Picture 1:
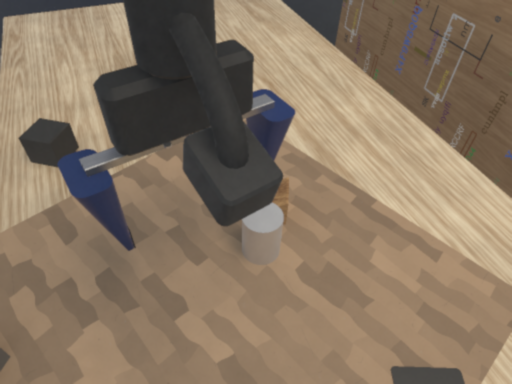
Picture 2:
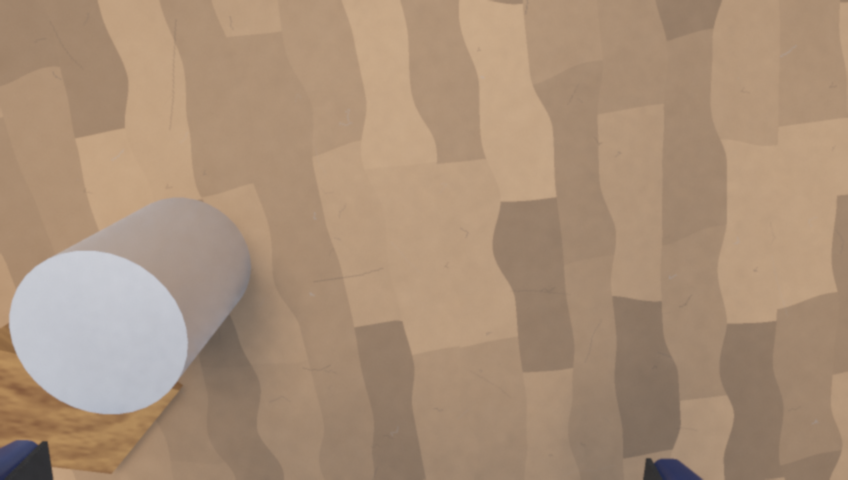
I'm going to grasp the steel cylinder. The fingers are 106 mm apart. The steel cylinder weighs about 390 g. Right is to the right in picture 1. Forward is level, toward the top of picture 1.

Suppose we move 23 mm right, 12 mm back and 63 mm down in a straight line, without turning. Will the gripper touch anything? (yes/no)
yes
